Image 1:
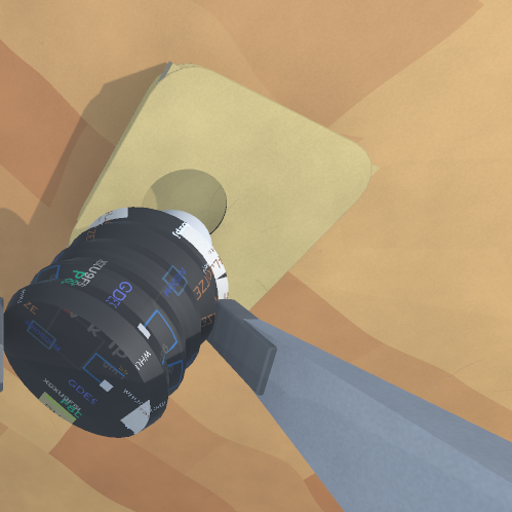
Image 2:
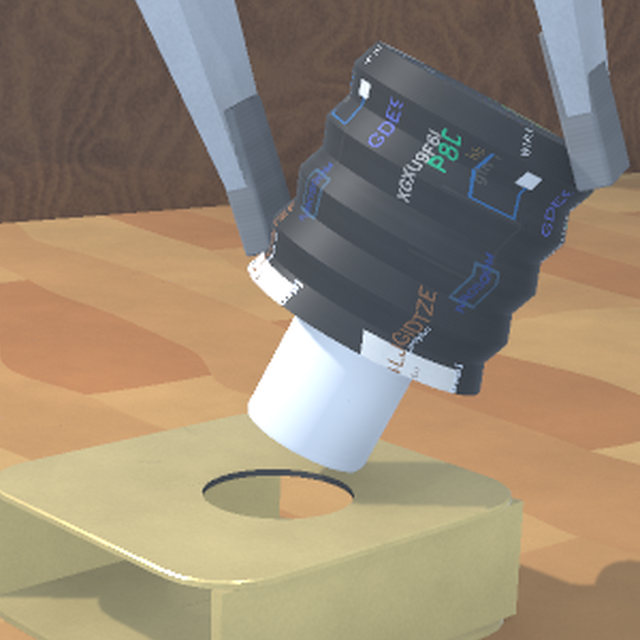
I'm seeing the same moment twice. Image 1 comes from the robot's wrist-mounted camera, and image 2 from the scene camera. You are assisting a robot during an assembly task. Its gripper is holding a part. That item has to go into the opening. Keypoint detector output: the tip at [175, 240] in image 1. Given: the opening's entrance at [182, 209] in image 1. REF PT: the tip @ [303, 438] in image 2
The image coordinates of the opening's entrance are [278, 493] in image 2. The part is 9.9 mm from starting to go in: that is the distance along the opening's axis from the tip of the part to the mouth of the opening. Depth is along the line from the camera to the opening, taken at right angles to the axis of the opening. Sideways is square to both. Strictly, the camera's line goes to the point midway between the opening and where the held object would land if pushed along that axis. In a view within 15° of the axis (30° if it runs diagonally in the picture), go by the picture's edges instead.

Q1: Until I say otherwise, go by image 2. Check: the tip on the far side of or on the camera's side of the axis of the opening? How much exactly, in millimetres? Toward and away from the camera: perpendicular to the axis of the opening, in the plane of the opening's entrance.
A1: far side, 9 mm
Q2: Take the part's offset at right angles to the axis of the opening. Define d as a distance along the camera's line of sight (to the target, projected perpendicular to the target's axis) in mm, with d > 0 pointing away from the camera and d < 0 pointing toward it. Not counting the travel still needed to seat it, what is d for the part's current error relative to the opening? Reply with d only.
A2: 9
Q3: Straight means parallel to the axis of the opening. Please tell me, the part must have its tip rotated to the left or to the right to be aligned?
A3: To the right.
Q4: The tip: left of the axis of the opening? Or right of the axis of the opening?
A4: right
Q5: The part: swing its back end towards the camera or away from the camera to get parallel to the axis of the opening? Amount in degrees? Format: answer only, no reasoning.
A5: towards, 1 degree
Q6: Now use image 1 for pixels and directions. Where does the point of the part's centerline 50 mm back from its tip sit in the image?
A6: [119, 309]
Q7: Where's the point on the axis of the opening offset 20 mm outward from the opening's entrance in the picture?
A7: [186, 225]
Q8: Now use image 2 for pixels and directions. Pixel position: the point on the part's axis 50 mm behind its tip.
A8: [410, 243]
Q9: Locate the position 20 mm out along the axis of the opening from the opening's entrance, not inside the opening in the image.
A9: [280, 406]
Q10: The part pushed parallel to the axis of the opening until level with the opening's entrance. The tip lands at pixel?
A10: [302, 480]
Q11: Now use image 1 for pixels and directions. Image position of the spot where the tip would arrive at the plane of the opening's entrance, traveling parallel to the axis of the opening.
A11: [174, 231]
